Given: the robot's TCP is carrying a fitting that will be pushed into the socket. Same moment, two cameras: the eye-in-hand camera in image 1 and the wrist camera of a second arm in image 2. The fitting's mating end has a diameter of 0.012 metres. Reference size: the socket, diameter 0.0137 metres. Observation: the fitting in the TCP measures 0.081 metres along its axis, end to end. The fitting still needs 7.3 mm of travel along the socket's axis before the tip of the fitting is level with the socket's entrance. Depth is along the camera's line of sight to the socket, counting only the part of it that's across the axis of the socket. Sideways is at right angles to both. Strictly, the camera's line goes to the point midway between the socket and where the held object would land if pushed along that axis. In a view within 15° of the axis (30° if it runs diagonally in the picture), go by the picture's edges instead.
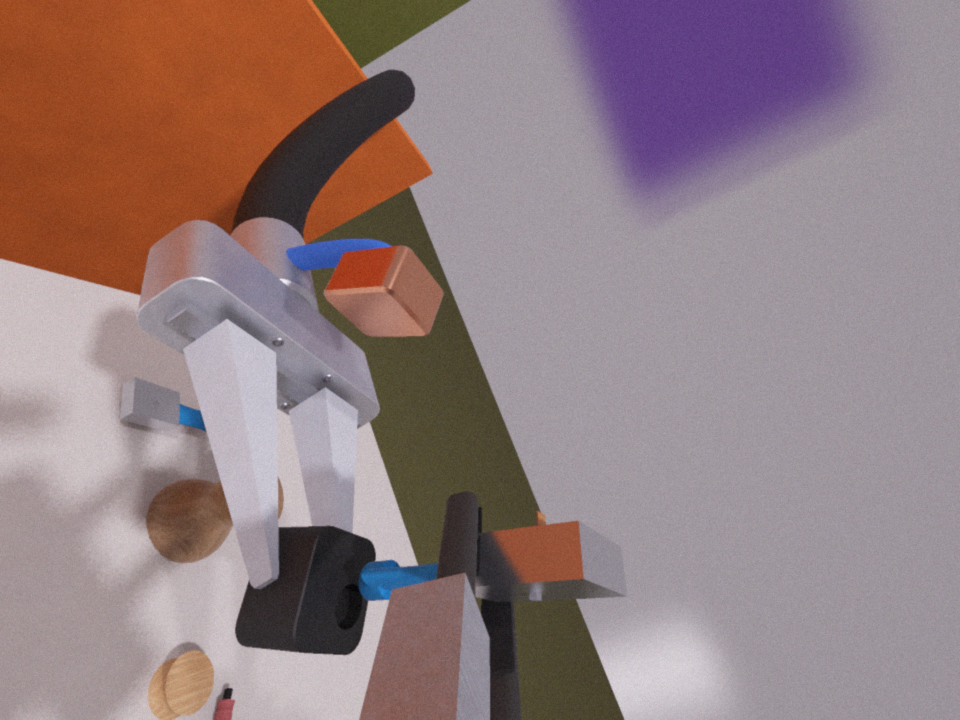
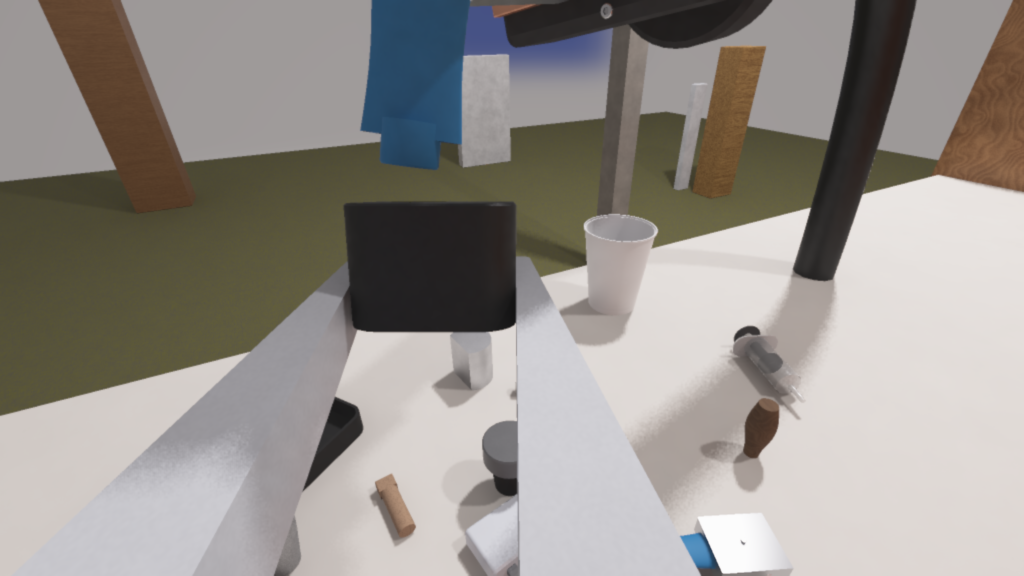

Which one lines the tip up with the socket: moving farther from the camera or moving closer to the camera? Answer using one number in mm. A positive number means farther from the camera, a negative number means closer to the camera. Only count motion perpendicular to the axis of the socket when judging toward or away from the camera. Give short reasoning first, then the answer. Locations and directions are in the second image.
The second image: tip at (409, 166), socket at (416, 201)
The first image: tip at (370, 581), socket at (349, 606)
Let g be the gap along the axis, d the offset away from the second image's camera, and s the offset to the right in the second image
s ≈ -1.2 mm
In the second image it looks 7.2 mm out along the axis: 1.0 g + 0.01 d = 7.2
In the first image it looks -7.8 mm across the axis (down is positive): 0.99 d + 0.15 s = -7.8
Solving: g = 7.3 mm, d = -7.7 mm
So: 7.7
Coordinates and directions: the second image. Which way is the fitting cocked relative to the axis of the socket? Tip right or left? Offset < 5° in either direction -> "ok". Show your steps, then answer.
Tip at (409, 166)
30 mm back along its center line: (420, 3)
If it were straight, that would be at (402, 6)
The difference has a component of 18.2 px right
At about 5.37 px/mm, that's 18.2 / 5.37 = 3.4 mm
Its rear end leans asin(3.4 / 30) = 7° that way, so its tip points left
So: Left
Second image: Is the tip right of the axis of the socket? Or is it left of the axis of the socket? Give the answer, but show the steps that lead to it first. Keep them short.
Tip at (409, 166), socket at (416, 201)
Gap along the axis ≈ 7.3 mm
Pushed straight in, it lands at (411, 202)
Its miss has a component of 5.6 px left
Scale that way ≈ 4.66 px/mm
Offset = 5.6 / 4.66 = 1.2 mm
So: Left
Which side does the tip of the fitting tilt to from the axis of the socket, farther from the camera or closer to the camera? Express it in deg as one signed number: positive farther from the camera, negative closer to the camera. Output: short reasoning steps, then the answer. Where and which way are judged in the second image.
If it were straight, the fitting would be seen about 94° from end-on
It's seen about 89° from end-on
Its rear end leans 94 - 89 = 5° closer to the camera, so its tip points farther from the camera
So: 5
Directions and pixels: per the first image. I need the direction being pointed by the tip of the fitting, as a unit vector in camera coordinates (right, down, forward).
[-0.85, 0.27, 0.45]
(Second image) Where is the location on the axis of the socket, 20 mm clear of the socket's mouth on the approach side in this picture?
(412, 108)
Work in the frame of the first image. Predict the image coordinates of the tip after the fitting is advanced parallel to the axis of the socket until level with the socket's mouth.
(353, 580)
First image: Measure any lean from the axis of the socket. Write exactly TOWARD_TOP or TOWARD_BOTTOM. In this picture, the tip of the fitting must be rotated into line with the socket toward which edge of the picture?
TOWARD_TOP
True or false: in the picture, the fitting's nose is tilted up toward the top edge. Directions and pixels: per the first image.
False
